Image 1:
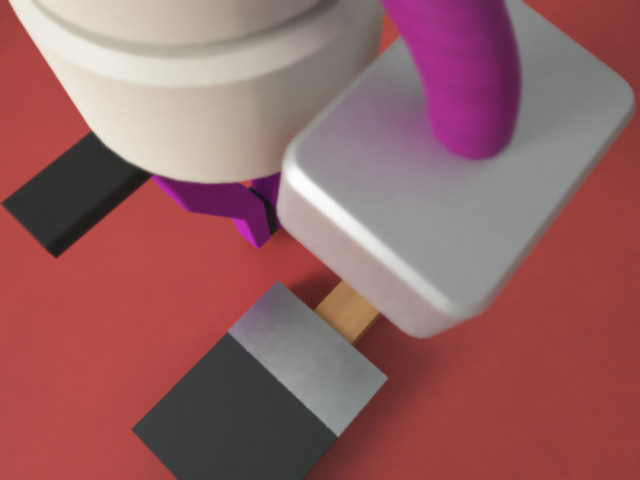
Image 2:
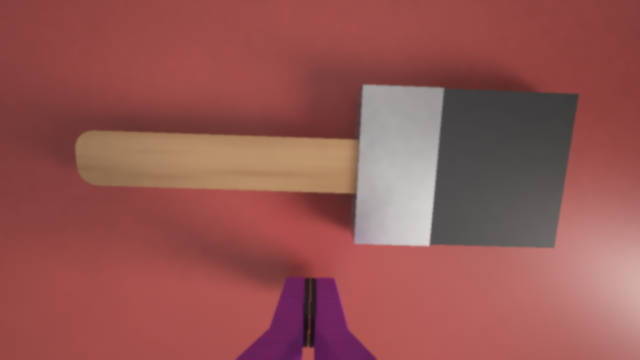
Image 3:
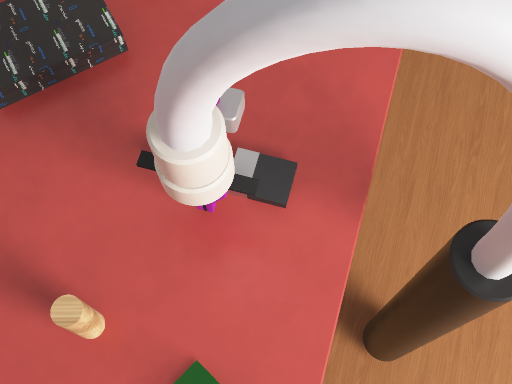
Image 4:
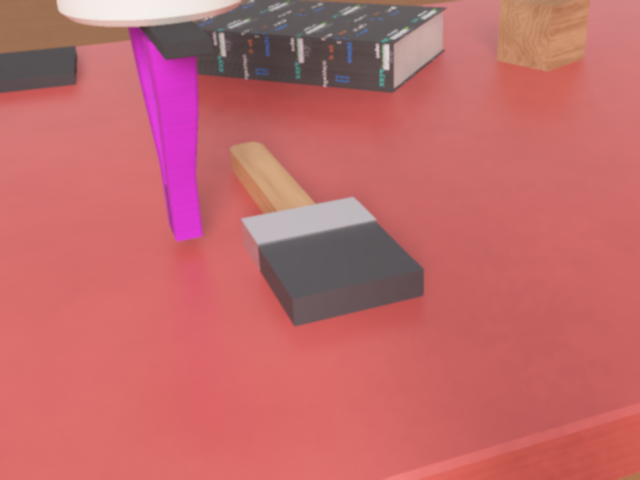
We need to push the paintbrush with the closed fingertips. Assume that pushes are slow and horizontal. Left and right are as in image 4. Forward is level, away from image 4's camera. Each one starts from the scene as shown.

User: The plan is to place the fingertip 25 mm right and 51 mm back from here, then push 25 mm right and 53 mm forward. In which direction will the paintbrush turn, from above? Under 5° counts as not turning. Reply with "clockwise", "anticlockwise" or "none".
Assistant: none

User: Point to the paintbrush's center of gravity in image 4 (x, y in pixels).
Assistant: (303, 226)

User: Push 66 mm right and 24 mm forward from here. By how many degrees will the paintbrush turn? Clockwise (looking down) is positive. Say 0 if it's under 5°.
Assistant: 29

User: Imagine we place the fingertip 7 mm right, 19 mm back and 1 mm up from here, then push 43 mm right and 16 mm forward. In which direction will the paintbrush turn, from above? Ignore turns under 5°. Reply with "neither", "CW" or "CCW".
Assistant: neither

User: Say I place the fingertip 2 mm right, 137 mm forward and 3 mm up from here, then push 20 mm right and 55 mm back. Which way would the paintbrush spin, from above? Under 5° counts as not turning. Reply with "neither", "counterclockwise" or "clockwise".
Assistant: neither
